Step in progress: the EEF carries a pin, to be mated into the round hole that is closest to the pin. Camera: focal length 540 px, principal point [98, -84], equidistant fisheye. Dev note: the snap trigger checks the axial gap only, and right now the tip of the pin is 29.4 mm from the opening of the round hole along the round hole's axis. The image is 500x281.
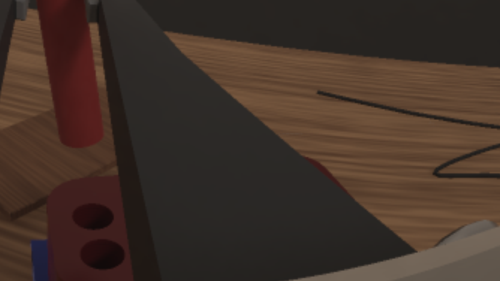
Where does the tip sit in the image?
[81, 135]
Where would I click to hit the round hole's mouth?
[92, 216]
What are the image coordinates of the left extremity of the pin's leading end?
[59, 137]
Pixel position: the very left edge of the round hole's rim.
[72, 215]
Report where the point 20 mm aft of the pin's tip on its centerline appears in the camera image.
[70, 62]
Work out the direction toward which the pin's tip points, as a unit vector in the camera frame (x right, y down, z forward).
[0.12, 0.98, 0.16]
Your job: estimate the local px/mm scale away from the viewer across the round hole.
2.3
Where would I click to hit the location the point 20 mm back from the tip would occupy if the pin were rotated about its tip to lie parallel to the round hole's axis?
[83, 62]
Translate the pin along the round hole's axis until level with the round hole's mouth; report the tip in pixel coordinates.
[79, 223]
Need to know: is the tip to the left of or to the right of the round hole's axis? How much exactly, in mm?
4 mm left
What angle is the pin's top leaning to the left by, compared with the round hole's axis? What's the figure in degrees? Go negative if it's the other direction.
9
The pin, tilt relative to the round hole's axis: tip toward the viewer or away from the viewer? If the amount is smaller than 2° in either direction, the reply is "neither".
neither
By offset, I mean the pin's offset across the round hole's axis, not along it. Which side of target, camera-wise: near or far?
Near.
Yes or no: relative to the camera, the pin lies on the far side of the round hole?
No
